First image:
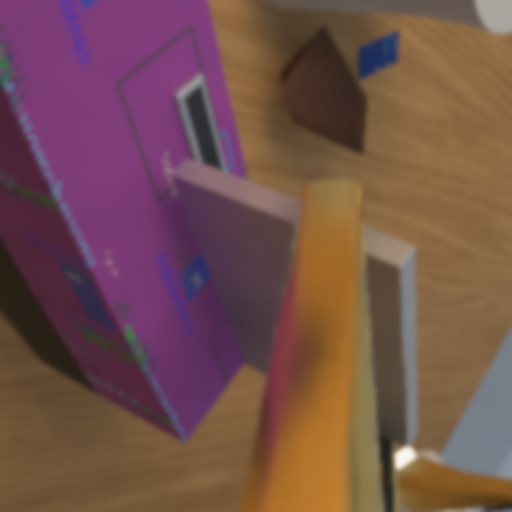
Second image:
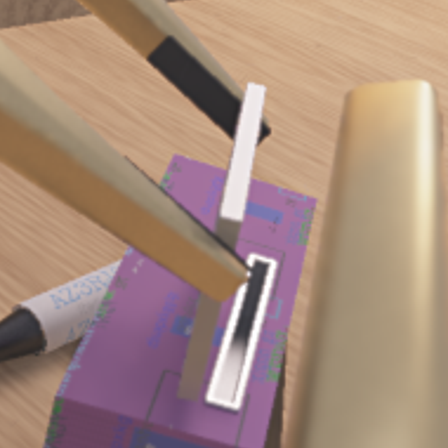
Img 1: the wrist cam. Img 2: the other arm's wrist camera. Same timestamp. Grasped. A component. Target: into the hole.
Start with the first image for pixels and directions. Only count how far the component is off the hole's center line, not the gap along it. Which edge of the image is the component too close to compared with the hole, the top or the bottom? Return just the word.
bottom
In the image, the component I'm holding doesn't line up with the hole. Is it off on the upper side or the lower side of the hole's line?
lower
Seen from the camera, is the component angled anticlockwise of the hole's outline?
Yes
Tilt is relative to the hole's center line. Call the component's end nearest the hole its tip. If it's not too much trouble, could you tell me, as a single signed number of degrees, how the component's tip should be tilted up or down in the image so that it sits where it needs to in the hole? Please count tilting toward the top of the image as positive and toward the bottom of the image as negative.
-3°
